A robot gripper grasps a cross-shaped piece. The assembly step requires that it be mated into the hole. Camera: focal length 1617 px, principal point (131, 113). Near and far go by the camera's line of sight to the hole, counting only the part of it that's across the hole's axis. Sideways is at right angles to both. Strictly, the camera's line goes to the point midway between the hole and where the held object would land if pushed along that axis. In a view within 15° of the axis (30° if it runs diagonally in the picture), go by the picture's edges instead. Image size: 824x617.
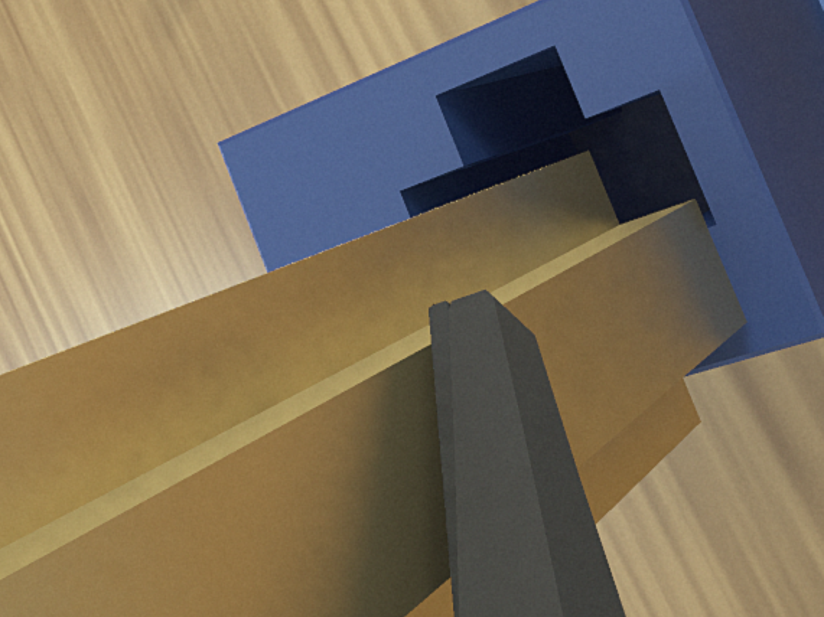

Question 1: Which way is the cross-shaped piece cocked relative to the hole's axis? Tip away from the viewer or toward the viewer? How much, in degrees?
0 deg
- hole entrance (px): (549, 207)
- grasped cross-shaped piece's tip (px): (586, 303)
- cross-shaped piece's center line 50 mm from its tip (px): (391, 423)
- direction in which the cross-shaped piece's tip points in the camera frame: [0.56, -0.11, 0.82]

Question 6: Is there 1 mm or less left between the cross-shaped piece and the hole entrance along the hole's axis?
yes
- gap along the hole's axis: 0.01 cm
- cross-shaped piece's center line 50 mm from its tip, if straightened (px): (391, 423)
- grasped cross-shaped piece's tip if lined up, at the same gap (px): (548, 207)
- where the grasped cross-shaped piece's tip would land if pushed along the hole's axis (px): (587, 302)
